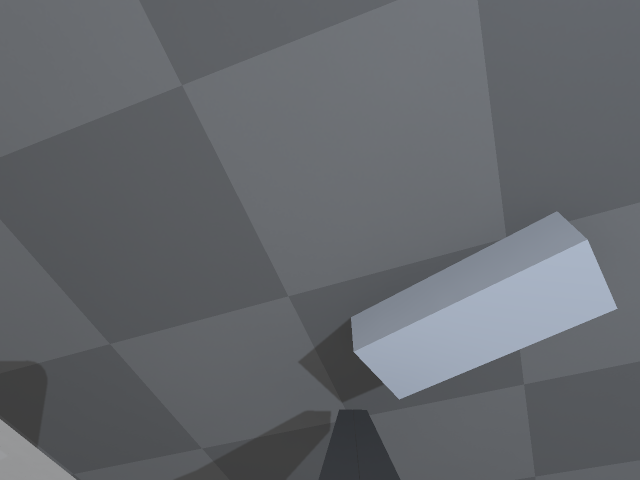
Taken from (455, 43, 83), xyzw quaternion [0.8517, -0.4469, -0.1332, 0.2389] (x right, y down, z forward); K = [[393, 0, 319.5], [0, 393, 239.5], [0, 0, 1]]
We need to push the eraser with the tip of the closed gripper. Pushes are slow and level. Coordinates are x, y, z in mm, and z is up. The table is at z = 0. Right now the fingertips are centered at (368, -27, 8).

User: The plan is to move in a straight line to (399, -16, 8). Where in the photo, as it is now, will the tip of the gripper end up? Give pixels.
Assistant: (388, 345)

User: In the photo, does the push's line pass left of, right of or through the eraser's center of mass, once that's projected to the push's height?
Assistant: Left of it

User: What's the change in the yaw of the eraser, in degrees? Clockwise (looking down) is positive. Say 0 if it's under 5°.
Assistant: 15

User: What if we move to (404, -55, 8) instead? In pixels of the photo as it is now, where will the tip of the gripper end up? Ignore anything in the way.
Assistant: (500, 390)
